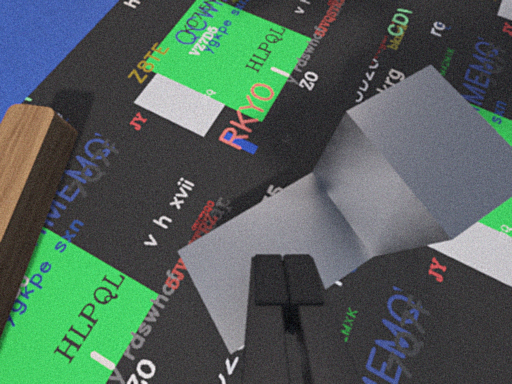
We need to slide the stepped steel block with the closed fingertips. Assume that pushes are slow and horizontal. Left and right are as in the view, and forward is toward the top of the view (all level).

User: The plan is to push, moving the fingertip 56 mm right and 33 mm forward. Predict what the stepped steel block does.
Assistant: It slides, and turns counterclockwise by about 20° (seen from above).

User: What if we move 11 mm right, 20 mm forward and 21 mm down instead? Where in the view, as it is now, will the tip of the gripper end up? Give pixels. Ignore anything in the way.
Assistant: [301, 221]

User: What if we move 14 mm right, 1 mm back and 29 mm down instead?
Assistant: [307, 274]

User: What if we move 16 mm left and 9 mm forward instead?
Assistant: [232, 240]
